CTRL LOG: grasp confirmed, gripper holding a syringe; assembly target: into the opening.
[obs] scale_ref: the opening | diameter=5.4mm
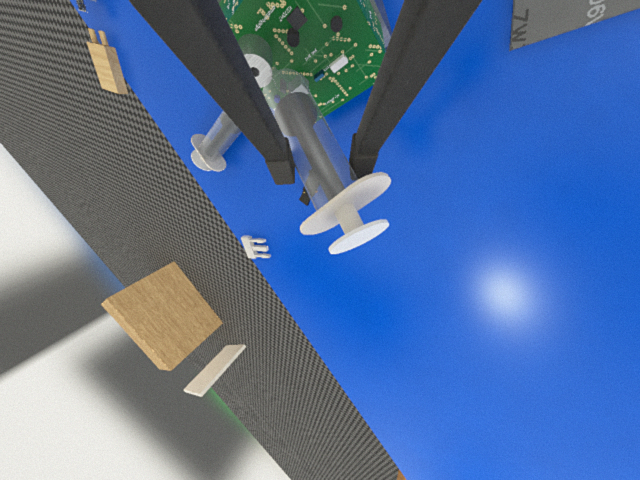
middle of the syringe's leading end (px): (273,70)
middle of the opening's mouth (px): (254,72)
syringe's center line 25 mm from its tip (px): (291,105)
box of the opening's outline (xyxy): [249, 67, 259, 76]
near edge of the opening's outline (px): (254,67)
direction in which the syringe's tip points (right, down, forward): [-0.41, -0.88, 0.24]

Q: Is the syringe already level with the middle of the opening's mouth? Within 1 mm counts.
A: yes
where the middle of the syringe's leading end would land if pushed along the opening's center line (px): (273,69)

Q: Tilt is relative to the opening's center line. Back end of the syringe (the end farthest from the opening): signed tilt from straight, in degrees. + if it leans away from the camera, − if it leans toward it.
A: -7.1°

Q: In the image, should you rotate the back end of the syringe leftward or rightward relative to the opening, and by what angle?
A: Leftward, 20.1°

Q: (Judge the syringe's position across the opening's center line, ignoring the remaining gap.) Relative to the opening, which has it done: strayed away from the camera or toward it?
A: toward
